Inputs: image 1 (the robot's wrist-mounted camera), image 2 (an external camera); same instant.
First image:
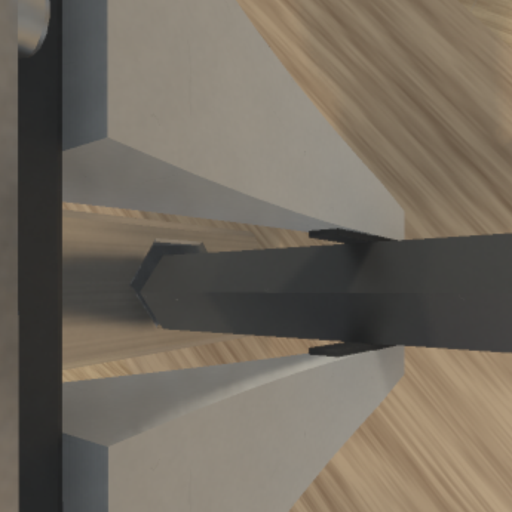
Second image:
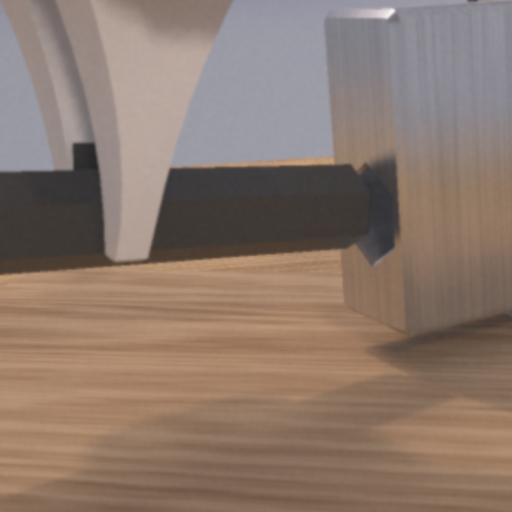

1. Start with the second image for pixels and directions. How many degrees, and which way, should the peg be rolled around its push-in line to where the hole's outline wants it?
2.5° counterclockwise.
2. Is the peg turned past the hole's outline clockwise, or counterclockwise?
clockwise
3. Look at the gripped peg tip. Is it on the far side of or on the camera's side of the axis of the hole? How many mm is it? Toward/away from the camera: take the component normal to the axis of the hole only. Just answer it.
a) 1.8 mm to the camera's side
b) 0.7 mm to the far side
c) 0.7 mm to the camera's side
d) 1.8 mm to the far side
d
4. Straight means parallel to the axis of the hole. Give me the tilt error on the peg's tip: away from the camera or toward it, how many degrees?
Away from the camera, 3.5°
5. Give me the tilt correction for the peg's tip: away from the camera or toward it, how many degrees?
Toward the camera, 3.5°
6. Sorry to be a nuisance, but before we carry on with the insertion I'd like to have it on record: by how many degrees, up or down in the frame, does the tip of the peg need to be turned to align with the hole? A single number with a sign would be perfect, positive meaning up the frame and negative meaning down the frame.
+5.9°
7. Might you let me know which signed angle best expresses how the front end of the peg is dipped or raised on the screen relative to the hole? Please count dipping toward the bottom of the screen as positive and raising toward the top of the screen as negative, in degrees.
+5.9°
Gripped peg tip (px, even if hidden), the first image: (181, 292)
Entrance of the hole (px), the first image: (181, 283)
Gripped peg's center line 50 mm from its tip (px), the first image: (313, 292)
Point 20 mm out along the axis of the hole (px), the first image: (233, 285)
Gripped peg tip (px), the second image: (352, 206)
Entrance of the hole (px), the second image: (369, 215)
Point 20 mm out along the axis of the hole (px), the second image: (302, 226)
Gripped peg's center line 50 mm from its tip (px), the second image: (176, 215)
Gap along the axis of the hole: 3.5 mm
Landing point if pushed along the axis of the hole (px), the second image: (363, 204)
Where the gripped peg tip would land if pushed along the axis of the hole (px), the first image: (173, 292)
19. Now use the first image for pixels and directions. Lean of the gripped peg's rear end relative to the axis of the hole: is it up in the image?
Yes
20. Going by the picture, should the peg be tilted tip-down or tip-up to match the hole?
tip-up
